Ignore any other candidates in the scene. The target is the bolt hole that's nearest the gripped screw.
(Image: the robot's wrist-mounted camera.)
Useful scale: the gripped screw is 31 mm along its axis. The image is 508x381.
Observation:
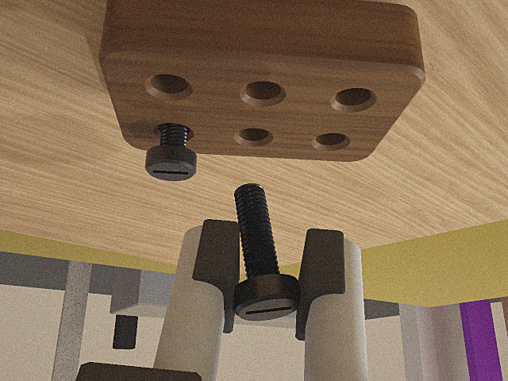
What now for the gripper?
Tilt the gripped screw's back end 9° left and 11° to the far side, pivoting on its tip. Move the gripped screw 3.3 mm right and 4.4 mm to the near side. Then slide it straight in.

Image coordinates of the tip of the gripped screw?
(249, 191)

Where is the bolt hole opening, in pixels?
(262, 94)

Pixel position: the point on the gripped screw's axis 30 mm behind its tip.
(268, 304)

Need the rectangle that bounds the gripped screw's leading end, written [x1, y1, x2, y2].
[234, 182, 263, 199]

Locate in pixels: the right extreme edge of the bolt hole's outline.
(280, 94)

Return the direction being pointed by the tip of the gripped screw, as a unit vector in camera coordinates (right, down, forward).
[-0.15, -0.84, 0.53]

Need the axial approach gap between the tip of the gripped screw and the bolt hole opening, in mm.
25.9 mm

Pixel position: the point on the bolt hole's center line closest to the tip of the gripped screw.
(262, 184)

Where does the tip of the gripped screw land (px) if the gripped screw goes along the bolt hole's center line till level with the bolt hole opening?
(250, 103)
